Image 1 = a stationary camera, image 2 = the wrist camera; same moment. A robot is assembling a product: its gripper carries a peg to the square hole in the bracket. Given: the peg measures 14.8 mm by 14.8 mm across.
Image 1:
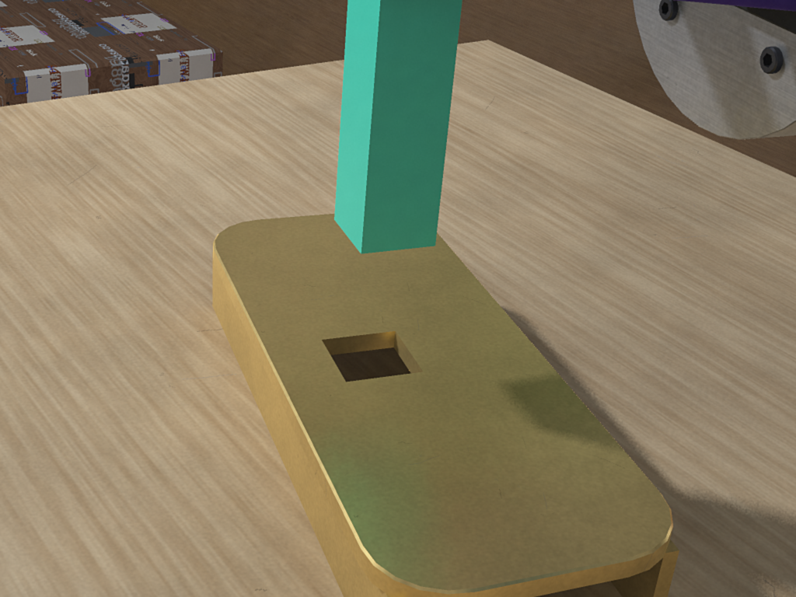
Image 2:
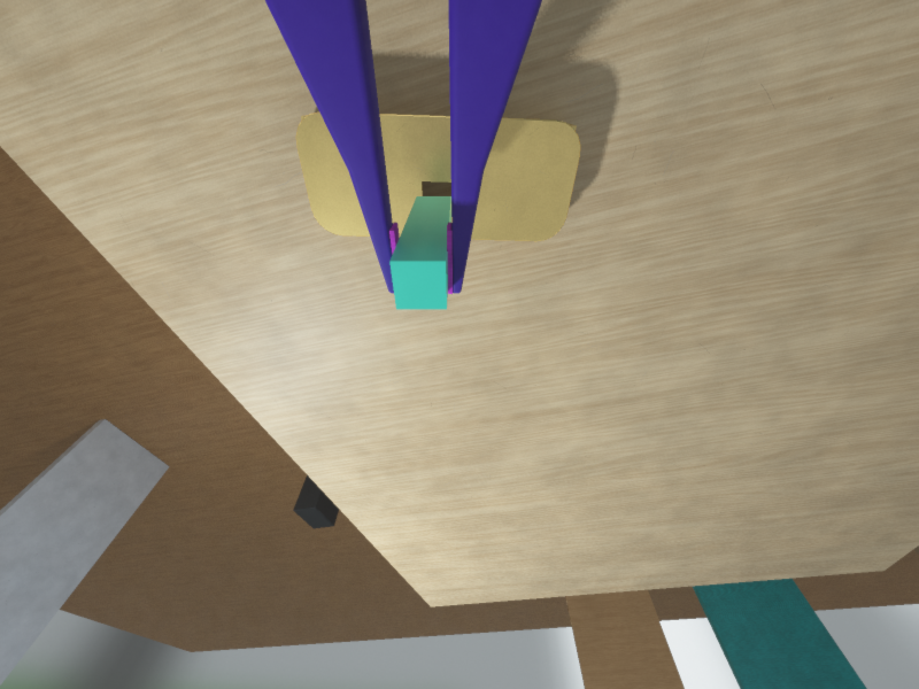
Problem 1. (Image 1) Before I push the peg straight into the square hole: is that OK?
Yes. It's lined up and straight, so push it straight in.

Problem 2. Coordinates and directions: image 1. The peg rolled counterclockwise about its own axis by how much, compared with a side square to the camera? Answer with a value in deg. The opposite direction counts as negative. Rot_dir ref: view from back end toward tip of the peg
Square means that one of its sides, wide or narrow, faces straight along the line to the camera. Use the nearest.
24
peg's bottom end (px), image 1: [384, 232]
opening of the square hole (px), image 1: [371, 355]
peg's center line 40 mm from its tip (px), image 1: [401, 25]
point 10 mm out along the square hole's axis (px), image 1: [375, 312]
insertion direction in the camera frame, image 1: [-0.08, 0.87, 0.48]
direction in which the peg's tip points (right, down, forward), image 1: [-0.08, 0.87, 0.48]
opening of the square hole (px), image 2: [438, 199]
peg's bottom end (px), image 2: [434, 214]
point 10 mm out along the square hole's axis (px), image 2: [436, 204]
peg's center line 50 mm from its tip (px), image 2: [425, 259]
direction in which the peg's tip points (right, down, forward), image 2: [0.00, -0.61, 0.80]
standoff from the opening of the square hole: 27.4 mm
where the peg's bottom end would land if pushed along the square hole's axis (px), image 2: [438, 198]
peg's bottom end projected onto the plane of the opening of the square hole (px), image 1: [373, 355]
